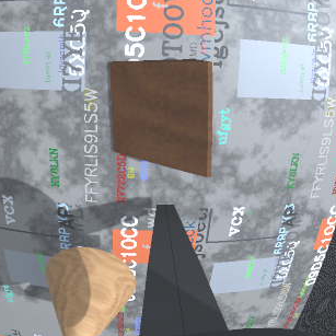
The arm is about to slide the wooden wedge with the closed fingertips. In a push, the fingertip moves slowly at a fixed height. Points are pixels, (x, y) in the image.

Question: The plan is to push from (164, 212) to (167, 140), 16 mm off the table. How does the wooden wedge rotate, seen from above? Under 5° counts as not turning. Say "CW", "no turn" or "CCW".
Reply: no turn

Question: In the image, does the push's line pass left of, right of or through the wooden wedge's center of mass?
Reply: Through it

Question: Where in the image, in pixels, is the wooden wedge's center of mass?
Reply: (168, 110)
